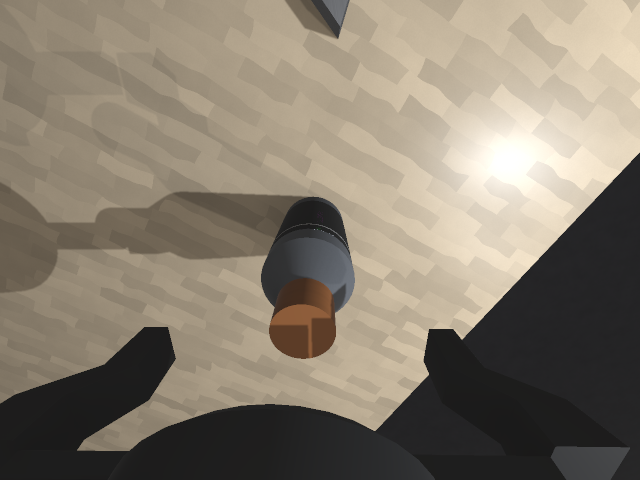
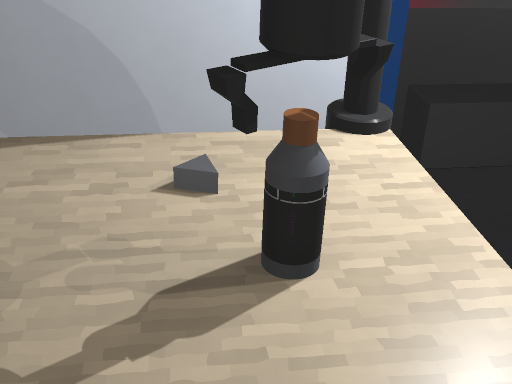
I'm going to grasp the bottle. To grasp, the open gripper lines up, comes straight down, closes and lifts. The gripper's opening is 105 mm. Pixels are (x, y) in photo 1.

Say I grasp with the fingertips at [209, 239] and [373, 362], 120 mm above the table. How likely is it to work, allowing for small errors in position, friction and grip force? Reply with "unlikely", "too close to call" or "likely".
likely
